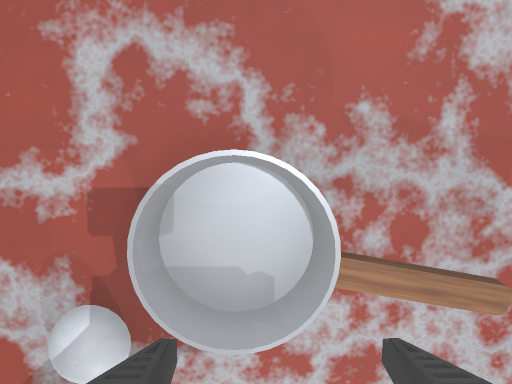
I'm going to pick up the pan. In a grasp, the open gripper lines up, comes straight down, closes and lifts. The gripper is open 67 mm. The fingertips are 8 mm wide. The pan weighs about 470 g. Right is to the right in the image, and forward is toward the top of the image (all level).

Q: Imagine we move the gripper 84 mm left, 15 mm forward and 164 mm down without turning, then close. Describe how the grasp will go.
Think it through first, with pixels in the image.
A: Open fingertips: (101, 204) and (193, 205)
Their height above the table: 10 mm
Way in: clear.
The fingers overlap it by 34 mm from their tips.
Width at the pads: 13 mm
Once gripped, the pads press on it about 15° from head-on.
Weight: about 470 g
Center of mass: (248, 246), 74 mm horizontally from the middle of where it's gripped
That's more twist than the pads can resist.
Answer: It swings in the fingers, since they grip too far from its center of mass.
